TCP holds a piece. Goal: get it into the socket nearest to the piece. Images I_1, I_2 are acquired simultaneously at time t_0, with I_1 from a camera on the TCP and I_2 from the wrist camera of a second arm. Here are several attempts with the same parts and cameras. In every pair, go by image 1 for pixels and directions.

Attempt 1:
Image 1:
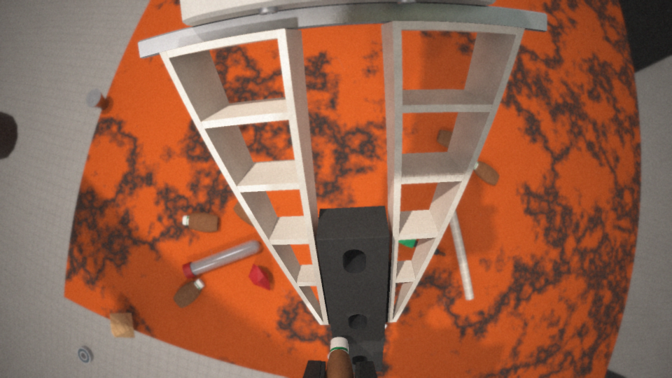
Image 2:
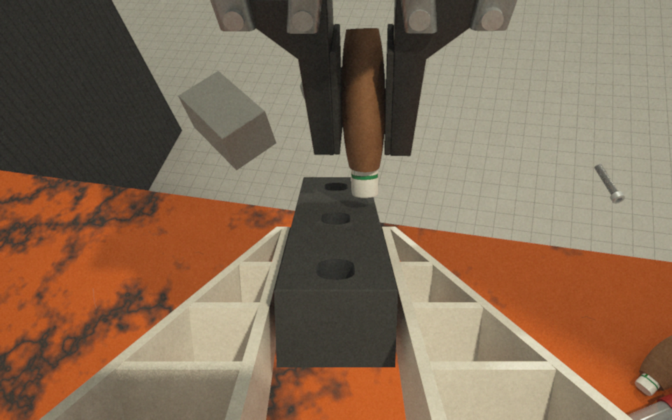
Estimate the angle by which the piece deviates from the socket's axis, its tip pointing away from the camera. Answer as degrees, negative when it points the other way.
+0.6
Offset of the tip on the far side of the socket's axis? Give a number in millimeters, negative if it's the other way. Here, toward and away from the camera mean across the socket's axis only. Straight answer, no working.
+9.7
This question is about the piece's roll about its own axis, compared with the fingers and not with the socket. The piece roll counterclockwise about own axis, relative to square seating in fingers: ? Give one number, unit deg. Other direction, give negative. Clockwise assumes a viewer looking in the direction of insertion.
+5.4
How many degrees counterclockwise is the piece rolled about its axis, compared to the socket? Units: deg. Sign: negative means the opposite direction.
+1.0
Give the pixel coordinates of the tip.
[339, 343]

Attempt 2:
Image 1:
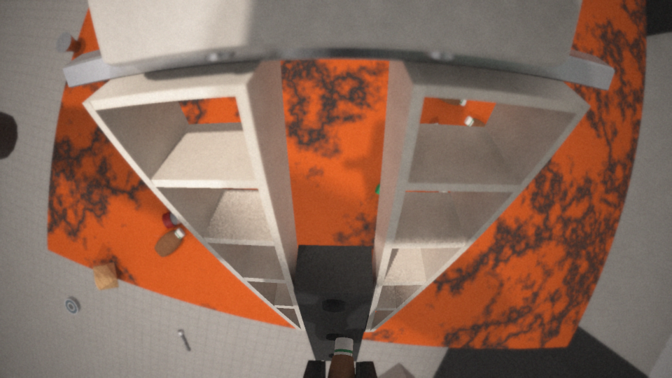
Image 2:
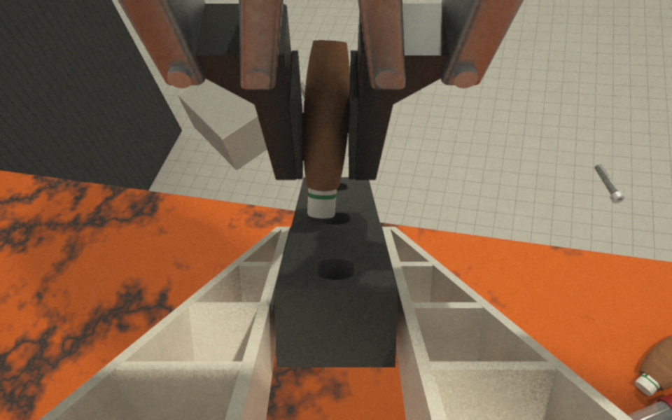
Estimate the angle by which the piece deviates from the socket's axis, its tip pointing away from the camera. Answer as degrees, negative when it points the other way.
-2.2
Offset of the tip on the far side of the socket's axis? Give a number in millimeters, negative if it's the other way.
0.0
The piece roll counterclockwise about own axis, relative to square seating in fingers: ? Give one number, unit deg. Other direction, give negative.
+0.1
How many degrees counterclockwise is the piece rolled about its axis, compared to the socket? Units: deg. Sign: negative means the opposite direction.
0.0
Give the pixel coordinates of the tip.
[344, 340]
